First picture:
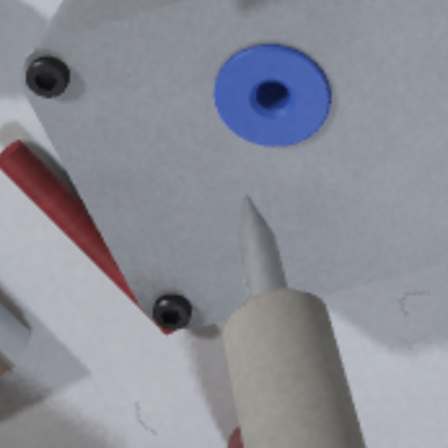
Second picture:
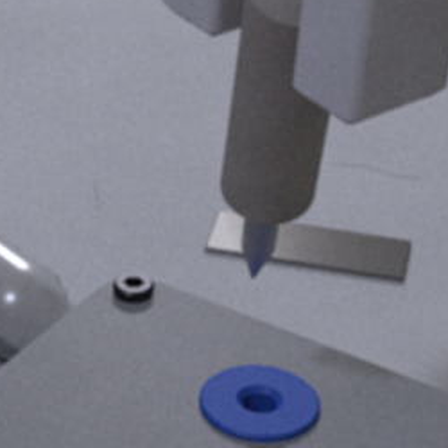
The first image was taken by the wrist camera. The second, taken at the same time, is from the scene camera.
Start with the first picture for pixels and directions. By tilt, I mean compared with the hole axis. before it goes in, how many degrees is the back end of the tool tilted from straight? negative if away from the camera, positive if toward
-9°

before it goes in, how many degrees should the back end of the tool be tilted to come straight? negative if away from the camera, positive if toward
+9°

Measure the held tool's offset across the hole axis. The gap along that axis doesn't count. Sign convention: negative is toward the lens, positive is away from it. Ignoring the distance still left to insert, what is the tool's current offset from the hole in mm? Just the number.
3

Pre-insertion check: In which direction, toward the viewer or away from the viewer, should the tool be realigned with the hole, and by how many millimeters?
Toward the viewer, 3 mm

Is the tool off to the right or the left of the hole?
It's off to the left.

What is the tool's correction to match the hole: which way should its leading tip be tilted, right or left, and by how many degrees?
Right, 19 degrees

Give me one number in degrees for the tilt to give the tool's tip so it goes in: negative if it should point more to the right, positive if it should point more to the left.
-19°
